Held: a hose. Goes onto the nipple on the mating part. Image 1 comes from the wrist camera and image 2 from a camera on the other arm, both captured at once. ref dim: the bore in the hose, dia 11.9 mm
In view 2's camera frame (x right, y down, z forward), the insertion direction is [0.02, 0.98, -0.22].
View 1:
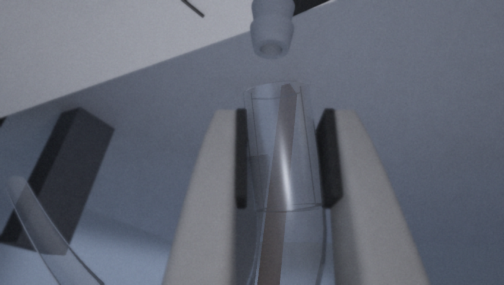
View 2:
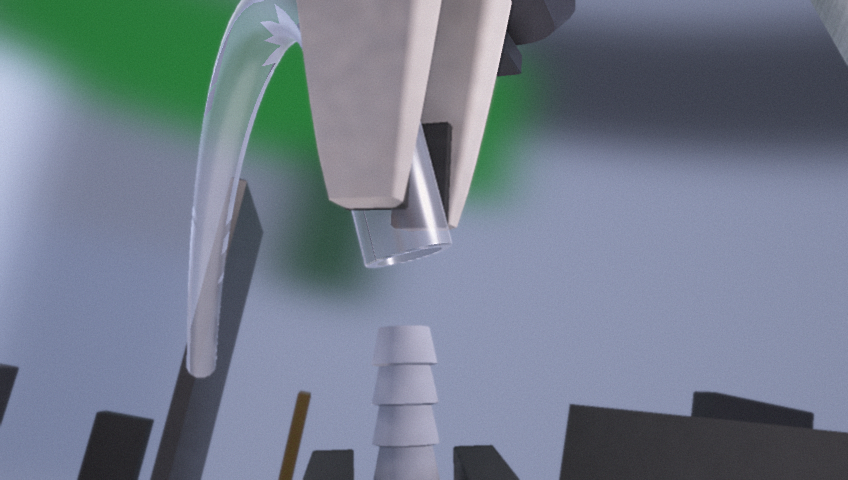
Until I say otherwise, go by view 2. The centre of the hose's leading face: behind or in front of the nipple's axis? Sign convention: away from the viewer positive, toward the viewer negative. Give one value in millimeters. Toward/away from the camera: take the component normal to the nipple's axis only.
-2.1
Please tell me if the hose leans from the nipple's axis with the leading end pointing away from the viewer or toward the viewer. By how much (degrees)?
5° away
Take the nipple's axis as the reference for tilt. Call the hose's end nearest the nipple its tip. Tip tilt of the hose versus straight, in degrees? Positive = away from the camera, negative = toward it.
+5°
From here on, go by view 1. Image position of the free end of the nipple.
(271, 49)
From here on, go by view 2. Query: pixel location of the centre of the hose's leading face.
(409, 256)
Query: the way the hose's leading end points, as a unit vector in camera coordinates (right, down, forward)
[0.25, 0.96, -0.13]
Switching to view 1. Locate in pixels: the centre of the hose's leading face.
(275, 90)
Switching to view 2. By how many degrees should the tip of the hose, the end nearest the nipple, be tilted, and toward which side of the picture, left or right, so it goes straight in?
13° to the left
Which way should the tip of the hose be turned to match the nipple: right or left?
Left
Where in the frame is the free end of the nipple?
(403, 327)
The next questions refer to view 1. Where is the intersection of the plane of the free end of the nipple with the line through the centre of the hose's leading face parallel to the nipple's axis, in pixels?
(277, 45)
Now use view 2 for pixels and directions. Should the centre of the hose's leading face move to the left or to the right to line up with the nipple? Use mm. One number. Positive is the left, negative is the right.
+1.2
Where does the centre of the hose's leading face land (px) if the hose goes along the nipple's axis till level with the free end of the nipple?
(410, 326)
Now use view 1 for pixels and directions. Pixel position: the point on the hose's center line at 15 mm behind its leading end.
(283, 153)
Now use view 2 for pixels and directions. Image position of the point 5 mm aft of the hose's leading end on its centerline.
(402, 229)
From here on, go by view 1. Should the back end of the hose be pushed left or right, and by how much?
Left, 9°
